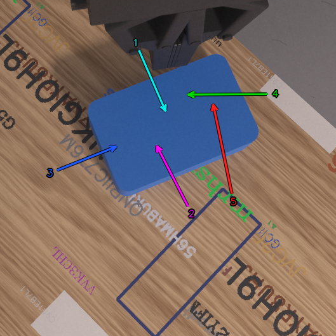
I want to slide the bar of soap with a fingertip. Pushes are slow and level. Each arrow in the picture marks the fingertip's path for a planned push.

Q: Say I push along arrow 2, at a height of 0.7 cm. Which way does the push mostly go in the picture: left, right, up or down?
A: up

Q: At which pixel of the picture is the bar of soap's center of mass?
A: (170, 126)

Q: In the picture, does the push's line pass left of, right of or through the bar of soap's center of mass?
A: Left of it

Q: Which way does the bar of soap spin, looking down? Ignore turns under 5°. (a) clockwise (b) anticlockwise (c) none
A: a
